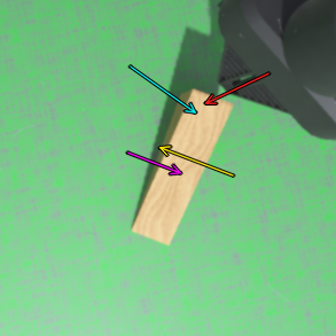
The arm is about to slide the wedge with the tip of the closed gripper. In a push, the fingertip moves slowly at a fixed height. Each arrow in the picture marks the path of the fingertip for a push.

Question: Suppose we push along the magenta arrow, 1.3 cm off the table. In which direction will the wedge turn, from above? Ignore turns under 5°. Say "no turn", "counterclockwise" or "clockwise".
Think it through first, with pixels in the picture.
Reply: The push goes from (127, 152) to (180, 172).
In the picture, it goes mostly right.
The center of mass is at (185, 149).
The push's line passes below the center of mass.
Pushing right, below the center of mass, turns it counterclockwise.
Answer: counterclockwise
